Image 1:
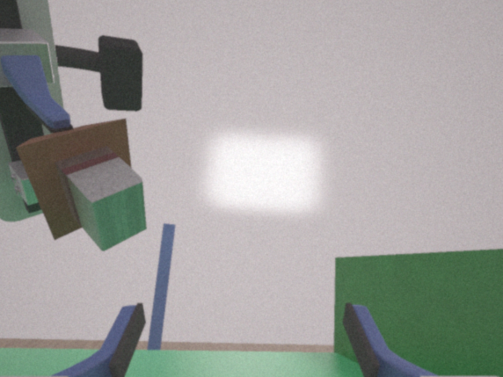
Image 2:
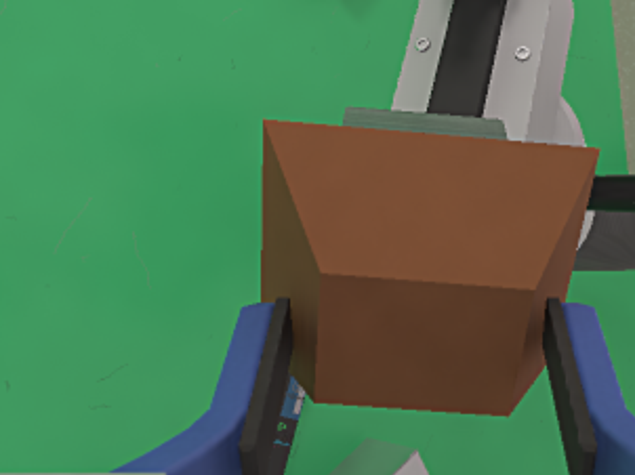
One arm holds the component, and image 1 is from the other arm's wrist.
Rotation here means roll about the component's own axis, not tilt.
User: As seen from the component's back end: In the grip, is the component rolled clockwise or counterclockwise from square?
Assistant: clockwise
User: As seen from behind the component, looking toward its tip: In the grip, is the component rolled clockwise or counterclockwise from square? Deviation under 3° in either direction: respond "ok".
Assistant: clockwise
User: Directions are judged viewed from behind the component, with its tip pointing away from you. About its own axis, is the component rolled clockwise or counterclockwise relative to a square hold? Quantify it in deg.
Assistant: 6° clockwise
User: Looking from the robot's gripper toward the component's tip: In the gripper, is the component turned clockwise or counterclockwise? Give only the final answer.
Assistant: clockwise
